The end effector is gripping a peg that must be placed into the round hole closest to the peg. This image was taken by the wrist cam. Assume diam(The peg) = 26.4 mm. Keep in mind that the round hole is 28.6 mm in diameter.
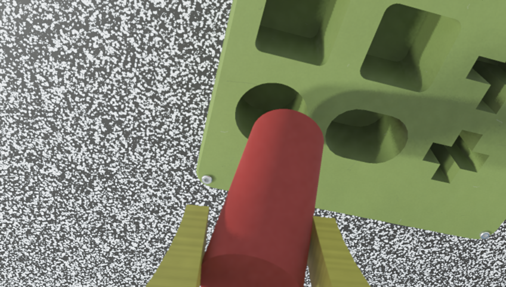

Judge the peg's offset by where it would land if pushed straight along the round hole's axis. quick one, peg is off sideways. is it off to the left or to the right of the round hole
to the right

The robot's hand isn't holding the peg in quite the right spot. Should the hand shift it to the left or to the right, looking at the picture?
It should shift it to the left.

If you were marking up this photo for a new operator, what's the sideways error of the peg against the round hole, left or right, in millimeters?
Right, 5.1 mm

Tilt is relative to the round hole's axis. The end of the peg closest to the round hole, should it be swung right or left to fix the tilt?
It should be swung left.

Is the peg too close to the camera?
No.

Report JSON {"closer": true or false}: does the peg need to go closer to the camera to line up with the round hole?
{"closer": true}

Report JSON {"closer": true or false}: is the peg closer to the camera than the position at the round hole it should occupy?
{"closer": false}

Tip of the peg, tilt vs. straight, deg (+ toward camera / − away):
3°

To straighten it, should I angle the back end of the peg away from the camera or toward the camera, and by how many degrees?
Toward the camera, 3 degrees
